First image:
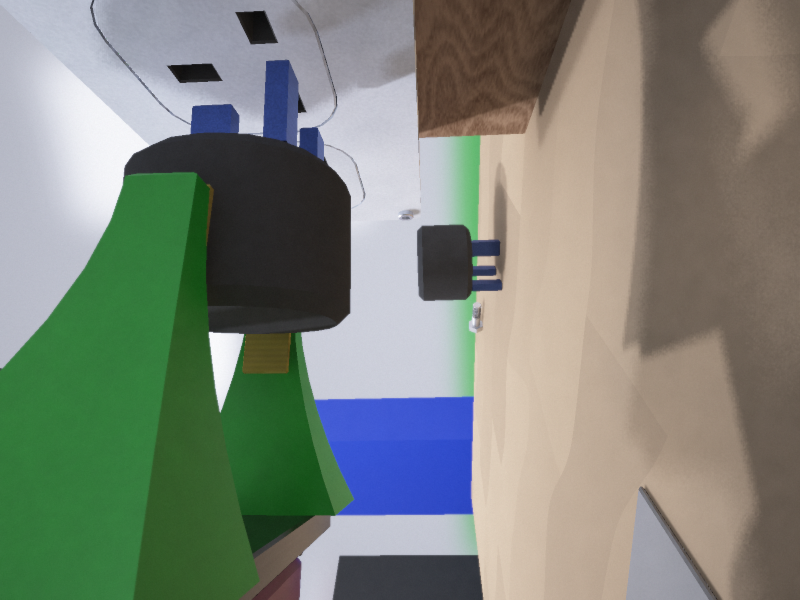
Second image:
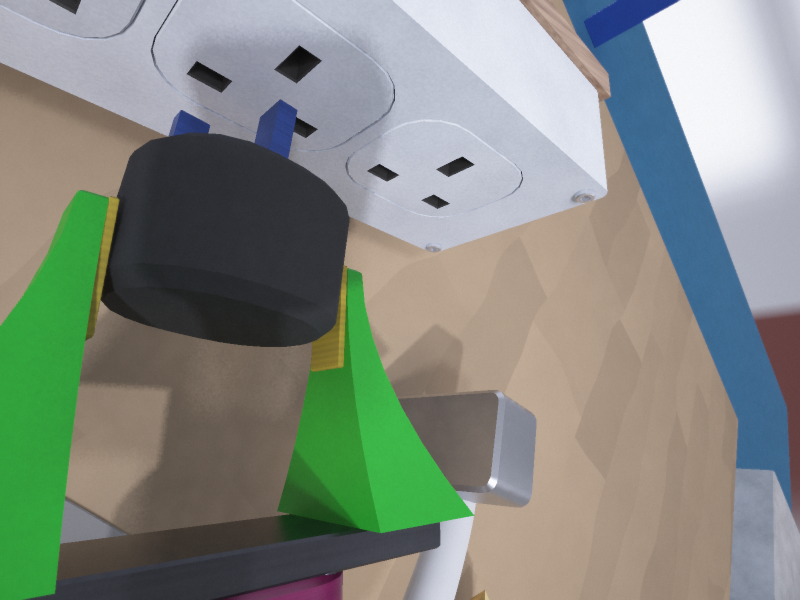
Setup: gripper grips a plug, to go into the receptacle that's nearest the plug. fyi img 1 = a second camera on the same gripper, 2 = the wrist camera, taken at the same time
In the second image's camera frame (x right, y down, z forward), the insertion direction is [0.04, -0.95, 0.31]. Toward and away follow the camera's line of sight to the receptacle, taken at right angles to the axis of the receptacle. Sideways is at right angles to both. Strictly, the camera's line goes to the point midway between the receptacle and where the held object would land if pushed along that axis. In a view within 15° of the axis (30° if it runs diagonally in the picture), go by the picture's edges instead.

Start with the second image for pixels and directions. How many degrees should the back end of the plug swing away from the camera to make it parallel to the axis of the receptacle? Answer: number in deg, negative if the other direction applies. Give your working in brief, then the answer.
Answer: If it were straight, the plug would be seen about 56° from end-on
It's seen about 55° from end-on
Its back end leans 56 - 55 = 1° toward the camera, so its tip points away from the camera
Answer: 1
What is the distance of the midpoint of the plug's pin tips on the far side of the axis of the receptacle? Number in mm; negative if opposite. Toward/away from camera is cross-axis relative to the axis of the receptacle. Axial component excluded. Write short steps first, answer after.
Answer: The second image: tip at [260, 127], receptacle at [278, 83]
The first image: tip at [252, 107], receptacle at [230, 71]
Let g be the gap along the axis, d the offset away from the second image's camera, and s the offset to the right in the second image
s ≈ -2.2 mm
In the second image it looks 9.6 mm out along the axis: 0.77 g + 0.63 d + 0.01 s = 9.6
In the first image it looks 5.6 mm out along the axis: 0.8 g - 0.45 d - 0.39 s = 5.6
Solving: g = 8.6 mm, d = 4.8 mm
Answer: 4.8
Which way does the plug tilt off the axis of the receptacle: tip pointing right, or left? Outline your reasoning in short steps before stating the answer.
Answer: Tip at [260, 127]
30 mm back along its center line: [233, 253]
If it were straight, that would be at [240, 256]
The difference has a component of 7.0 px left
At about 5.44 px/mm, that's 7.0 / 5.44 = 1.3 mm
Its back end leans asin(1.3 / 30) = 2° that way, so its tip points right
Answer: right
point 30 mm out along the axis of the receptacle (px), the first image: [219, 205]
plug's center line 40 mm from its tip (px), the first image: [243, 301]
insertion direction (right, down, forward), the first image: [-0.02, -0.97, 0.24]
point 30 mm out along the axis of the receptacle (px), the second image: [259, 209]
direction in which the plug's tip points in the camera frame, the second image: [0.08, -0.94, 0.34]
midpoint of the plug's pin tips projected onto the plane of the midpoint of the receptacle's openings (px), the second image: [266, 94]
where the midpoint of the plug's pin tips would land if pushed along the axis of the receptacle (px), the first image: [255, 70]
